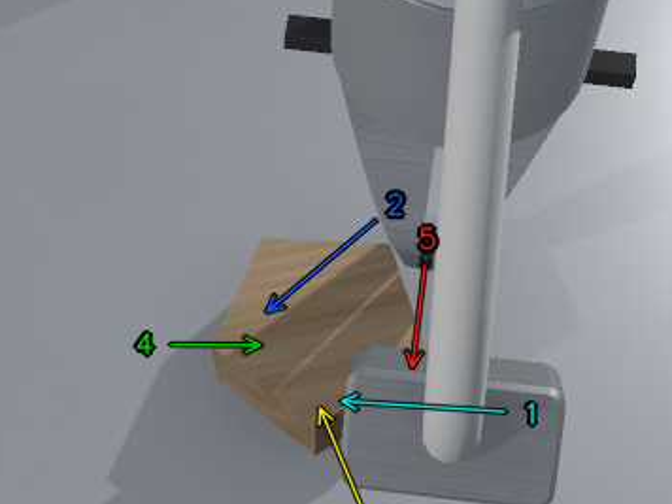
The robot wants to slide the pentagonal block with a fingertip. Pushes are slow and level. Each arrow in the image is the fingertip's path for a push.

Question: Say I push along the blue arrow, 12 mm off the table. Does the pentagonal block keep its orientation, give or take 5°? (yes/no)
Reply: no
